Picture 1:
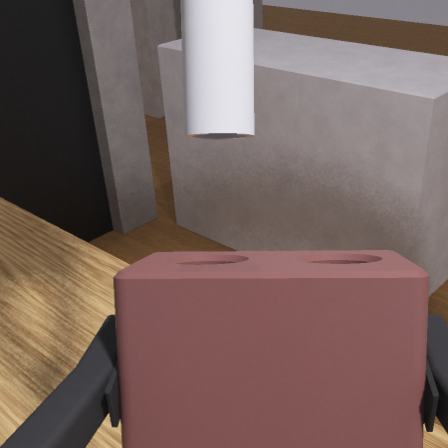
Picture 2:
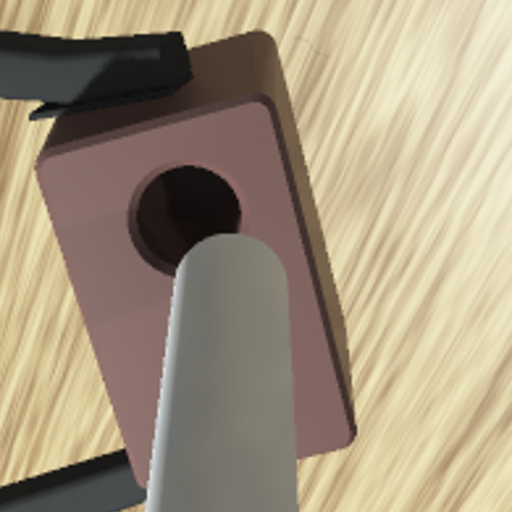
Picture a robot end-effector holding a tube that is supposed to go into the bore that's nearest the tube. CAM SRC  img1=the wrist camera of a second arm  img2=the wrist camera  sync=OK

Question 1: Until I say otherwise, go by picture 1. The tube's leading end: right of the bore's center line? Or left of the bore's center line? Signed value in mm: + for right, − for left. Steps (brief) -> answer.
Tip at x=219, y=136, bore at x=206, y=259
Gap along the axis ≈ 26.8 mm
Pushed straight in, it lands at x=221, y=255
Its miss has a component of 15.5 px right
Scale that way ≈ 4.41 px/mm
Offset = 15.5 / 4.41 = 3.5 mm
Answer: 3.5
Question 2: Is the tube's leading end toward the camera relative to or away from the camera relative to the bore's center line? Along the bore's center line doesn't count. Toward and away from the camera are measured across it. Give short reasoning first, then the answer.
Picture 1: tip at x=219, y=136, bore at x=206, y=259
Picture 2: tip at x=230, y=287, bore at x=188, y=220
Let g be the gap along the axis, d the offset away from picture 1's camera, and s the offset to the right in picture 1
s ≈ 3.5 mm
In picture 1 it looks 27.4 mm out along the axis: 0.99 g + 0.12 d = 27.4
In picture 2 it looks 7.2 mm across the axis (right is positive): 0.86 d + 0.51 s = 7.2
Solving: g = 26.9 mm, d = 6.3 mm
Answer: Away
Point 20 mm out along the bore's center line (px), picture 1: x=204, y=166
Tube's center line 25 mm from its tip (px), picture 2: x=228, y=358
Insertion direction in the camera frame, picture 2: [0.06, -0.50, 0.87]
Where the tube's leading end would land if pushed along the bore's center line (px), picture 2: x=235, y=226
